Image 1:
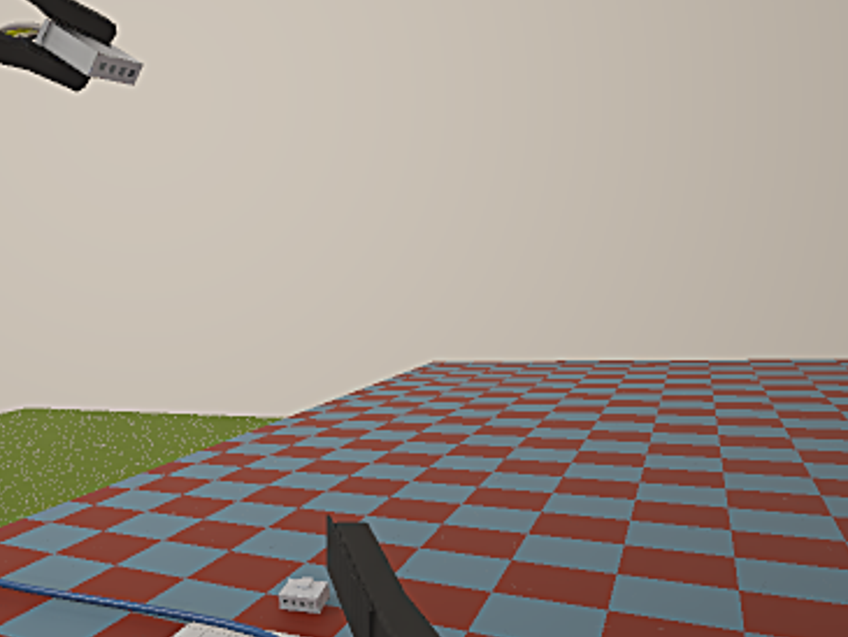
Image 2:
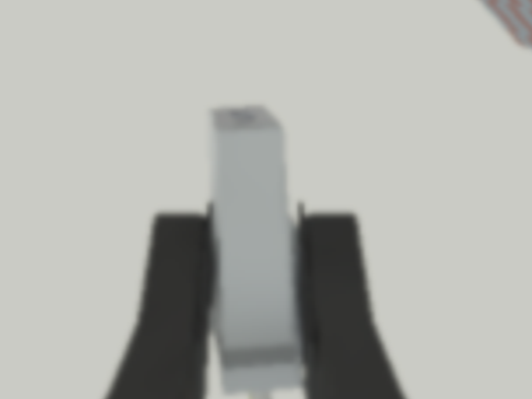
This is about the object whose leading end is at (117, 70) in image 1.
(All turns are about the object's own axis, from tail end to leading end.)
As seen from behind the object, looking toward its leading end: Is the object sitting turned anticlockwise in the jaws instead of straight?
no
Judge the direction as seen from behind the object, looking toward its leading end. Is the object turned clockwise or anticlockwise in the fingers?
clockwise
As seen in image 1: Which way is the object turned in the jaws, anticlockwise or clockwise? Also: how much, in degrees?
anticlockwise, 4.6°
